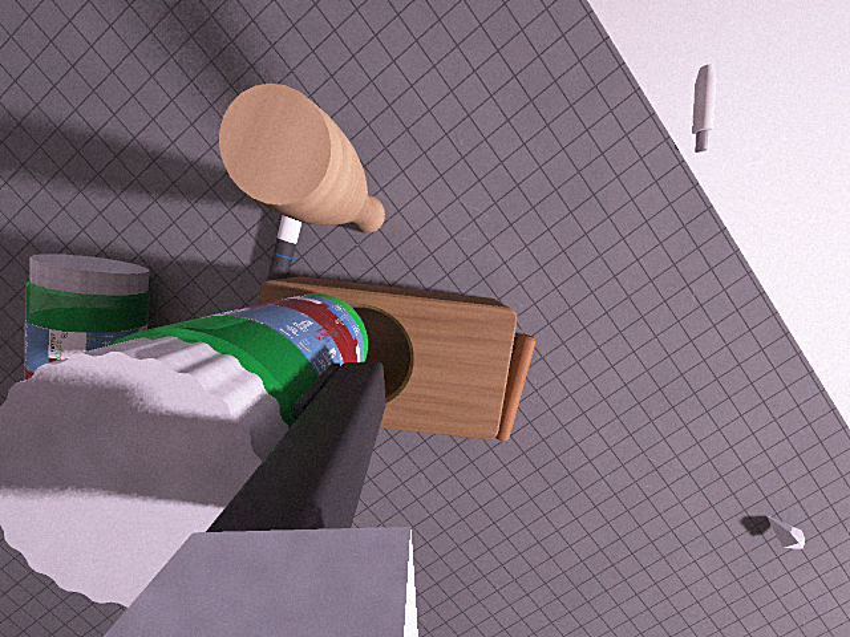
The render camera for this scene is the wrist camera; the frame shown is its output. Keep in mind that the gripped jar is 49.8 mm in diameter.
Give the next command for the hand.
Shift the gripped jar 18.9 mm right and 9.8 mm down in the image. Then guide it straight in.
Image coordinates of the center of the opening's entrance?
(359, 358)
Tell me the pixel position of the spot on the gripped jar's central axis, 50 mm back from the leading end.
(278, 372)
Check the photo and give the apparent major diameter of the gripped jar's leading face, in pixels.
92 px
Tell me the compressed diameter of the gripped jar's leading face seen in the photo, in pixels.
87 px
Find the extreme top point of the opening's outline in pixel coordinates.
(357, 307)
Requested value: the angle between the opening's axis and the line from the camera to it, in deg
20 deg
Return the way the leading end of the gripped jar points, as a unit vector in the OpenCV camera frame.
[-0.01, -0.15, 0.99]
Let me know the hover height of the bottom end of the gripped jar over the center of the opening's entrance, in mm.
5.6 mm
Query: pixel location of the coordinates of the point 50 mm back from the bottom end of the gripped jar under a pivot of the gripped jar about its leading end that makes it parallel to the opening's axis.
(274, 376)
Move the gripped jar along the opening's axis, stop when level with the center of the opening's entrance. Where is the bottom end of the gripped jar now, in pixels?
(322, 339)
